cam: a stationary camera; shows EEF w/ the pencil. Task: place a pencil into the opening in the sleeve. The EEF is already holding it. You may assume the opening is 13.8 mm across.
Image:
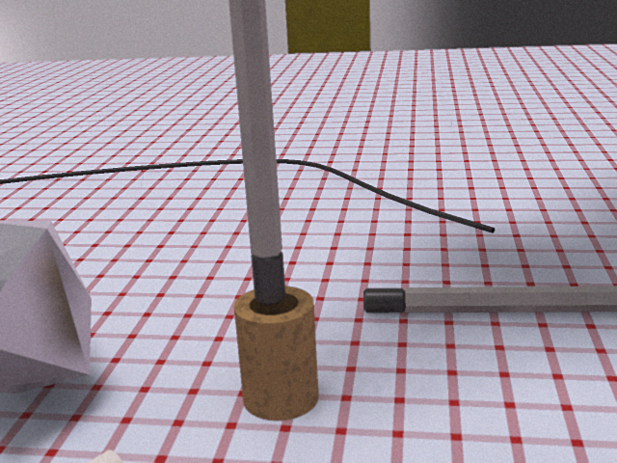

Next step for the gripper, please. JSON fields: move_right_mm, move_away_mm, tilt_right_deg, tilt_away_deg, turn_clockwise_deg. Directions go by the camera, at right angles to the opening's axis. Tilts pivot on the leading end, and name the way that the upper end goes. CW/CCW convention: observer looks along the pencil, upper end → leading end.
{"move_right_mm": 0.8, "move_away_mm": 0.5, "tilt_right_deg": 0, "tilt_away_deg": 0, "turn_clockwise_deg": 0}
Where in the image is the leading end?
(270, 299)
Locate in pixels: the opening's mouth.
(273, 303)
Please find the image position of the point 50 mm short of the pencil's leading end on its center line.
(256, 121)
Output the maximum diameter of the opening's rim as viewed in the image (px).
50 px
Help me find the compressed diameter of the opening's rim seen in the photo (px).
23 px
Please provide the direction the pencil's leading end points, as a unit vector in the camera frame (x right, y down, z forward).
[0.05, 0.92, 0.38]
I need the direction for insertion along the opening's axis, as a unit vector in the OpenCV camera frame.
[0.05, 0.92, 0.38]
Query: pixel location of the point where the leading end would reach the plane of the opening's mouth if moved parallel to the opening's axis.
(270, 304)
